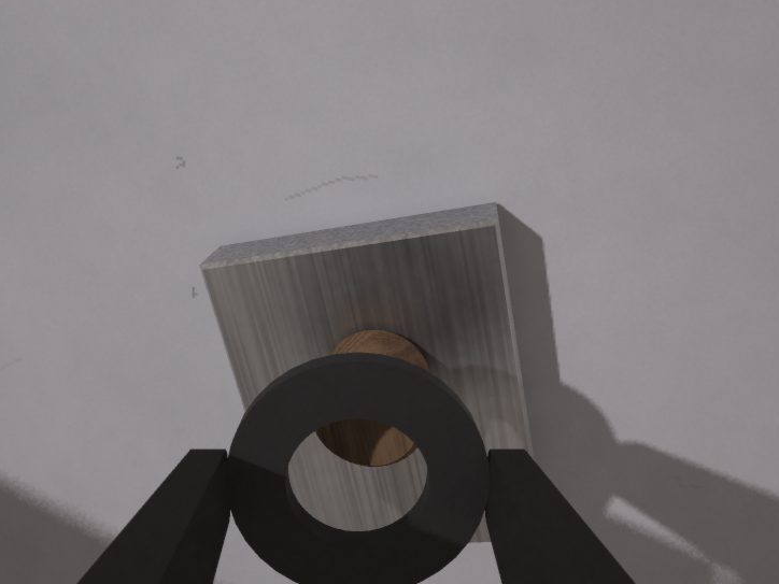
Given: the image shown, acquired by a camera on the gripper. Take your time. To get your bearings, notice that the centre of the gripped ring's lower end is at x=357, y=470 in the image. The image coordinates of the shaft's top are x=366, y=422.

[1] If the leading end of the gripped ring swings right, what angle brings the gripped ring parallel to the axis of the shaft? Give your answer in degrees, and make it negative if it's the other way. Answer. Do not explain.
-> 7
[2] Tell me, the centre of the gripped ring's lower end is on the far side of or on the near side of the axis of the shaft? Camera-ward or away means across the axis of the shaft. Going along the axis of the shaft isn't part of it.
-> far side
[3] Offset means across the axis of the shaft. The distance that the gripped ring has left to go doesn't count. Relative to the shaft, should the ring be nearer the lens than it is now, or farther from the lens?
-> Nearer
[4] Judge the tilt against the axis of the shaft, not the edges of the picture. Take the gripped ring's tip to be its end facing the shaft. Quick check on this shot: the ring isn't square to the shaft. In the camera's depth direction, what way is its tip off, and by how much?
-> Away from the camera, 9°
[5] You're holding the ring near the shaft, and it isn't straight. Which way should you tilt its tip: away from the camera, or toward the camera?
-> toward
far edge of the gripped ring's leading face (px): x=333, y=577
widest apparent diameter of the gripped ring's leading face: 254 px
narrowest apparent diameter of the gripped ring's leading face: 226 px
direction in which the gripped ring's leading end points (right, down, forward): [0.00, -0.23, 0.97]
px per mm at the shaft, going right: 4.9
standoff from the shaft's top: 11.0 mm
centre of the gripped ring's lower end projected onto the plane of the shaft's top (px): x=366, y=435
